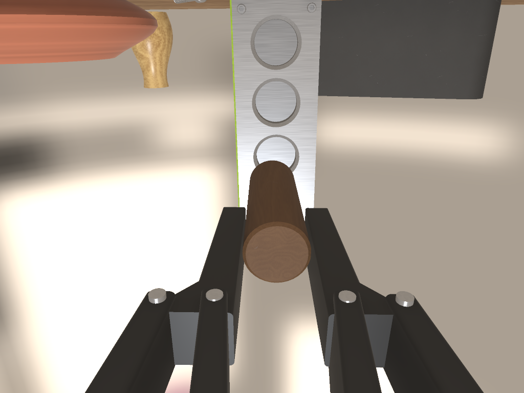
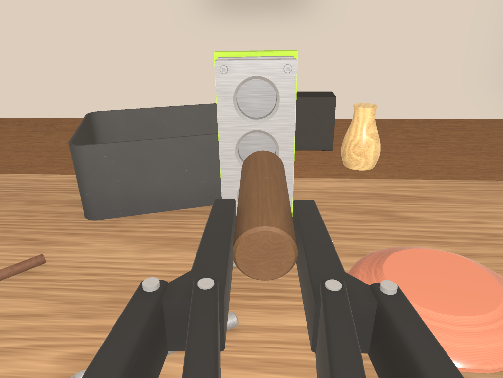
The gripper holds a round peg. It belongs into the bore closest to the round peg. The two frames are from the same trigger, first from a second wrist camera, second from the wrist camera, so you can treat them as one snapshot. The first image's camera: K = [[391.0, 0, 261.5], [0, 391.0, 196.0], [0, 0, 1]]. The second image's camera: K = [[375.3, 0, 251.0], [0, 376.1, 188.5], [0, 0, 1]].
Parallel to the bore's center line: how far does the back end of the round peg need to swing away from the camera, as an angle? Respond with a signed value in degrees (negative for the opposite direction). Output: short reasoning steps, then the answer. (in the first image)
If it were straight, the round peg would be seen about 20° from end-on
It's seen about 18° from end-on
Its back end leans 20 - 18 = 2° nearer to the camera, so its tip points further from the camera
Answer: 2

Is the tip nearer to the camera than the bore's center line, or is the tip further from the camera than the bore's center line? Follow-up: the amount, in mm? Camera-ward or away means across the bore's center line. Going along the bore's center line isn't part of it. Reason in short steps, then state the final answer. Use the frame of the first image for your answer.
The first image: tip at (272, 181), bore at (276, 157)
The second image: tip at (262, 170), bore at (257, 151)
Let g be the gap along the axis, d the offset away from the first image's camera, and s the offset to the right in the first image
s ≈ -3.5 mm
In the first image it looks 13.0 mm out along the axis: 0.29 g + 0.96 d + 0.02 s = 13.0
In the second image it looks 10.4 mm out along the axis: 0.31 g - 0.95 d + 0.07 s = 10.4
Solving: g = 39.5 mm, d = 1.7 mm
Answer: Further, 1.7 mm
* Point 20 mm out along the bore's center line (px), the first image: (277, 166)
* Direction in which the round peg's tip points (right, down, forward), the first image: [0.00, -0.35, 0.94]
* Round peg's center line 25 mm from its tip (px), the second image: (263, 188)
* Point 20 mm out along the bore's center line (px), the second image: (257, 161)
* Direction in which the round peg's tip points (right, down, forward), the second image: [0.02, -0.43, 0.90]
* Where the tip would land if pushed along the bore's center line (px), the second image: (262, 148)
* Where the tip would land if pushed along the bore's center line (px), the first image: (271, 160)

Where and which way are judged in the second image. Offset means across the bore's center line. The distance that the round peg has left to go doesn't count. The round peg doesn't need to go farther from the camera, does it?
Yes, it does.

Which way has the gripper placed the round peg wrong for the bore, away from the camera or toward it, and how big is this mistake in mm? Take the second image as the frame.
Toward the camera, 2.1 mm.
